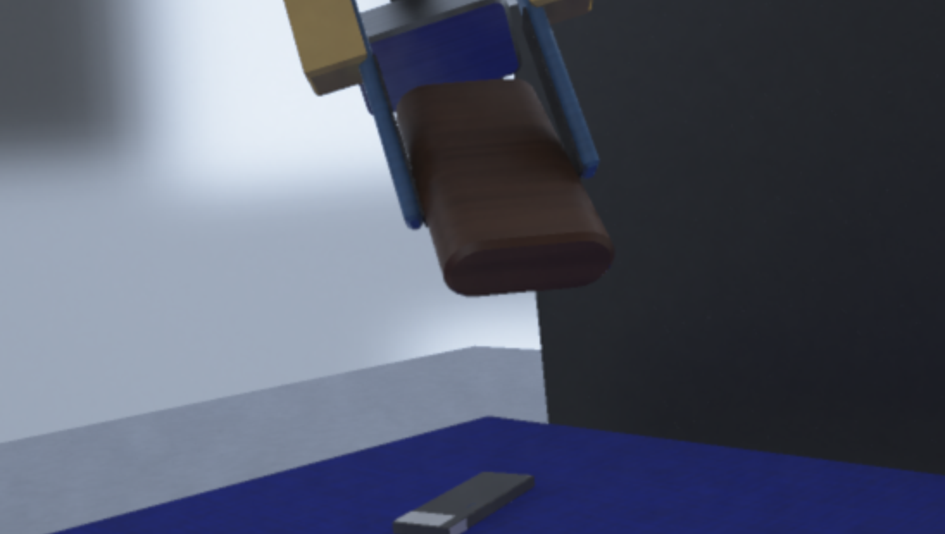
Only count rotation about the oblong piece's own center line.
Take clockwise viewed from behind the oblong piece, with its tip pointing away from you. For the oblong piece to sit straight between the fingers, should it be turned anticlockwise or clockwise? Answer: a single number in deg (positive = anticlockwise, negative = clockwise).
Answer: -15
